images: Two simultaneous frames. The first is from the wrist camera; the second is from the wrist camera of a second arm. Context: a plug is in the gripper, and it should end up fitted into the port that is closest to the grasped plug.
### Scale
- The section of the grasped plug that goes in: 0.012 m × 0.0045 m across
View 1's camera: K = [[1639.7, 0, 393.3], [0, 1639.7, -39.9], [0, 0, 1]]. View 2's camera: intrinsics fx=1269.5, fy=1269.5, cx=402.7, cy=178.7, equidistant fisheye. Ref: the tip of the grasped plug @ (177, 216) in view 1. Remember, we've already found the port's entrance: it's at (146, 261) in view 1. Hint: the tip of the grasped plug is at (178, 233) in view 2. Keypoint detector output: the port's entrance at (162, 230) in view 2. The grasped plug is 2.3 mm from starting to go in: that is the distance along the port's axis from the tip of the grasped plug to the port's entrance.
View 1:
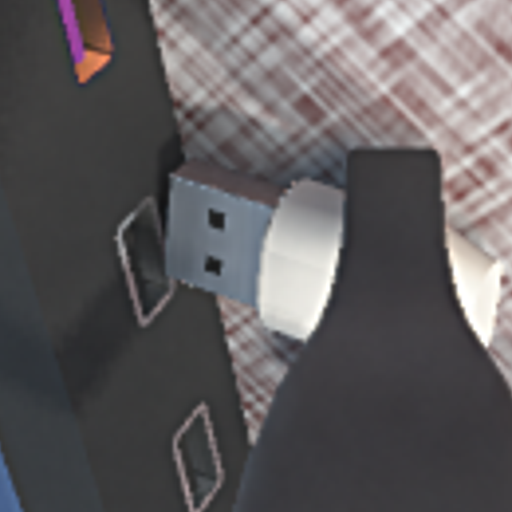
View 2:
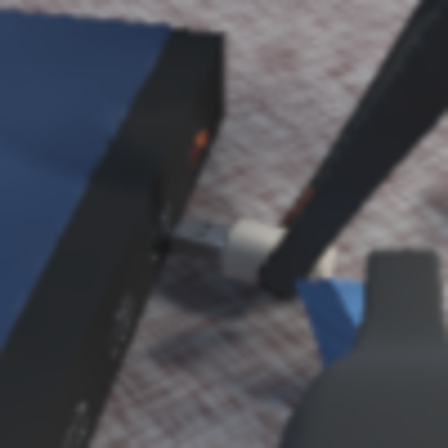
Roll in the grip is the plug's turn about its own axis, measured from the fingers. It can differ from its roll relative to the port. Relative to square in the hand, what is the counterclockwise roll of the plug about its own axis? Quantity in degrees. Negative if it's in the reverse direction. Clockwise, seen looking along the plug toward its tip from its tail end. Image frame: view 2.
0
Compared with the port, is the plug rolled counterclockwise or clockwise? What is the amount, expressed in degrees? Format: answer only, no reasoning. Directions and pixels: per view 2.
16 deg clockwise
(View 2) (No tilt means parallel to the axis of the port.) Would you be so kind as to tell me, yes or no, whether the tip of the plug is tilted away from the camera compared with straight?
Yes
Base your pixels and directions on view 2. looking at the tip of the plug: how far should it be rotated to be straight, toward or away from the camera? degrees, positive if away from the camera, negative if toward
-2°
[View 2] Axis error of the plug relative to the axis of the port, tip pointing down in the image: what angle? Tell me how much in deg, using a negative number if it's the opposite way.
-7
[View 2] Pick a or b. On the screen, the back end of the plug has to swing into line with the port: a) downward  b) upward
b
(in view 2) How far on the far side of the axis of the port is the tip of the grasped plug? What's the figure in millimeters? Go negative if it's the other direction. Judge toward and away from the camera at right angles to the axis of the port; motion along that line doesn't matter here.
5
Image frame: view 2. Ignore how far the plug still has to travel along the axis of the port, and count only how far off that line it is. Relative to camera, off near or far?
Far
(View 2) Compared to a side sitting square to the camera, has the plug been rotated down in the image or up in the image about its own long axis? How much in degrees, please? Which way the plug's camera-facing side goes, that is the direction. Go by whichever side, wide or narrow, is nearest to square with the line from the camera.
Can't tell exactly from this view: probably between 14 deg down and 52 deg down. A closer look or another angle would help.
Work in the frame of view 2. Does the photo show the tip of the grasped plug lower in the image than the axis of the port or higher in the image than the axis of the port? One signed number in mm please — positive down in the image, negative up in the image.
0
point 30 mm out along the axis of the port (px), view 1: (403, 347)
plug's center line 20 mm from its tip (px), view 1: (354, 275)
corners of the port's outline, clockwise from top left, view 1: (149, 200), (171, 288), (143, 321), (120, 232)
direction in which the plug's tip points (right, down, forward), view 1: [-0.91, -0.24, 0.34]
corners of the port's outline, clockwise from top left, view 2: (169, 203), (169, 222), (155, 257), (153, 238)
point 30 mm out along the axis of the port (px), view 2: (301, 247)
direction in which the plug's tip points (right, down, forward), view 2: [-0.97, -0.23, 0.09]
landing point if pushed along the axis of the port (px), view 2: (167, 232)
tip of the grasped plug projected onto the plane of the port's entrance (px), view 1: (158, 210)
